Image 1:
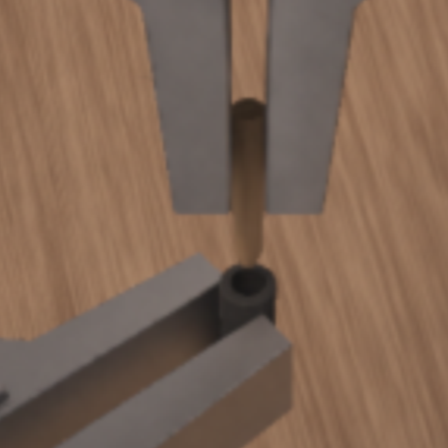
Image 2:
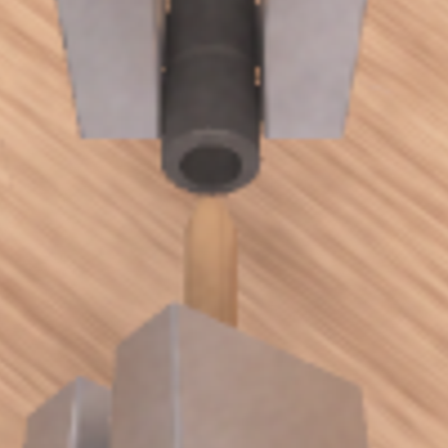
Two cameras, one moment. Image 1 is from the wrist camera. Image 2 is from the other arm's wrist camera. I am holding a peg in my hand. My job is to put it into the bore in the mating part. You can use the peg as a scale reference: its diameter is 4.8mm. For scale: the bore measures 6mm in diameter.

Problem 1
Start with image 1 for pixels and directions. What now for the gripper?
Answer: It's lined up and straight, so push it straight in.

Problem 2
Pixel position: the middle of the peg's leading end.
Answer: [248, 260]

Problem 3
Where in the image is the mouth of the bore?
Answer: [248, 281]

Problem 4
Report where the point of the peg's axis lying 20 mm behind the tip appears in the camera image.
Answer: [248, 167]

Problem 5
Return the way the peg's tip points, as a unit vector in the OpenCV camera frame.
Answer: [0.03, 0.71, 0.70]

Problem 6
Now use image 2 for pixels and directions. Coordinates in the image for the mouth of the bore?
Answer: [210, 166]

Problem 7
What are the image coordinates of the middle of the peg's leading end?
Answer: [210, 208]

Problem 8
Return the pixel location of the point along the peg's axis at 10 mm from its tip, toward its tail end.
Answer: [210, 295]

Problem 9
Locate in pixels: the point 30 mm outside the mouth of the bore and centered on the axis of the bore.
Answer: [209, 445]

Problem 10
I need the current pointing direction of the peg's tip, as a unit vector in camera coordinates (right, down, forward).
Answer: [0.02, -0.73, 0.69]

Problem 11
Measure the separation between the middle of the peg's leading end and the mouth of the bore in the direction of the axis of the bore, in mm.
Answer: 5.2

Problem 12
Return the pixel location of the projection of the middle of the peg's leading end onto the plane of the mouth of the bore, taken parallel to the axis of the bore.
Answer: [210, 166]

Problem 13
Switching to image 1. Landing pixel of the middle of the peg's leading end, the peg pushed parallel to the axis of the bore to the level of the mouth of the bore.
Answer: [248, 281]
